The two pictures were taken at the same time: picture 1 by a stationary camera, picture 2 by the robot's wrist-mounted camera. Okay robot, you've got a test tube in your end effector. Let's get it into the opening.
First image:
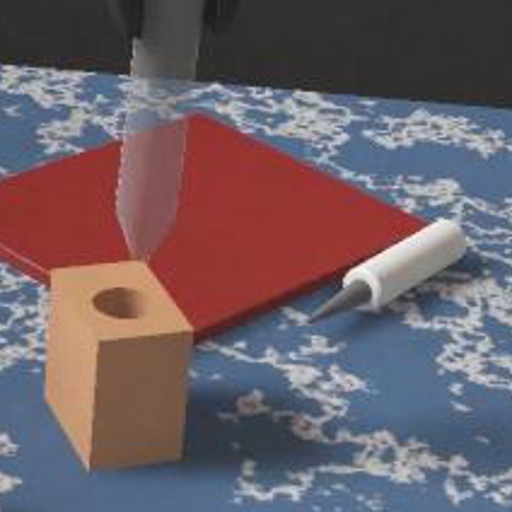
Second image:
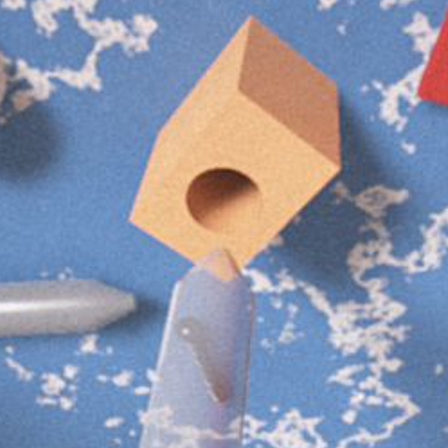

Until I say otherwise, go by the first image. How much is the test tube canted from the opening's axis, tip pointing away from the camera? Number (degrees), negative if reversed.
1.0

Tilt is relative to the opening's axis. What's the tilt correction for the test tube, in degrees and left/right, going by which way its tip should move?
1.9° right

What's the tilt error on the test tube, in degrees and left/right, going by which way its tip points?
1.9° left

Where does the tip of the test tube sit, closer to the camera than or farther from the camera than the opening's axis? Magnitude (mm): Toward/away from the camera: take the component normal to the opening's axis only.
Closer, 1.4 mm

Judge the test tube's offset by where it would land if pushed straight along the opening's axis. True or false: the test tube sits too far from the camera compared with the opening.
False
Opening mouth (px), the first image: [123, 303]
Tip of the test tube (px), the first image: [140, 258]
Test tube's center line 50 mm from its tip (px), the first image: [158, 110]
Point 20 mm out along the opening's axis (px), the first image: [128, 246]
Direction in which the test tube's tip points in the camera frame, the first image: [-0.15, 0.81, 0.56]
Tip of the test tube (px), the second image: [221, 254]
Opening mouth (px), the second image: [224, 201]
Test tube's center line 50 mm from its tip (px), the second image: [196, 417]
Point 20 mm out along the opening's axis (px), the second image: [216, 248]
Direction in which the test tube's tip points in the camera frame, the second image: [0.07, -0.67, 0.74]
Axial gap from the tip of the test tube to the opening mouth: 16.8 mm
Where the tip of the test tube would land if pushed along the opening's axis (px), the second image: [227, 215]
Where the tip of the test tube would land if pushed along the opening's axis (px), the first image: [136, 306]
